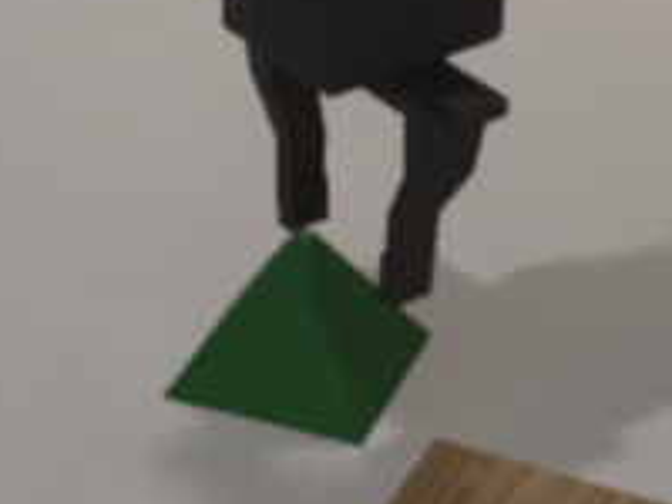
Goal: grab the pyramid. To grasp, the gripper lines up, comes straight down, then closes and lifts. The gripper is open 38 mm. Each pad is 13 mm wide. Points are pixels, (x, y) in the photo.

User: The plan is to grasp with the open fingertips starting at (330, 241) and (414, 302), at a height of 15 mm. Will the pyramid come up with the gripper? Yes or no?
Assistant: No
